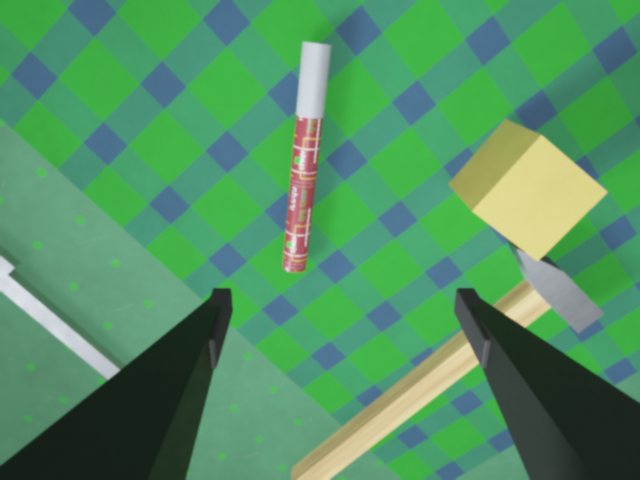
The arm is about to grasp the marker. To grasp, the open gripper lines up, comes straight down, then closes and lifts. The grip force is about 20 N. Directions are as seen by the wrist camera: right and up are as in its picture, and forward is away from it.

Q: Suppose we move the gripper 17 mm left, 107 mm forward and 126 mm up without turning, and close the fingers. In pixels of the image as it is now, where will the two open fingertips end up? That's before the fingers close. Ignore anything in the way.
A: (236, 49) and (371, 50)

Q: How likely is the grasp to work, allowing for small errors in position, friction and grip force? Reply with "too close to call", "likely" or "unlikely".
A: too close to call

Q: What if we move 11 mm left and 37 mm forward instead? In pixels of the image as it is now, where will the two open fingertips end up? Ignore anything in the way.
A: (223, 288) and (404, 289)

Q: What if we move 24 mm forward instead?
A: (243, 292) and (437, 292)
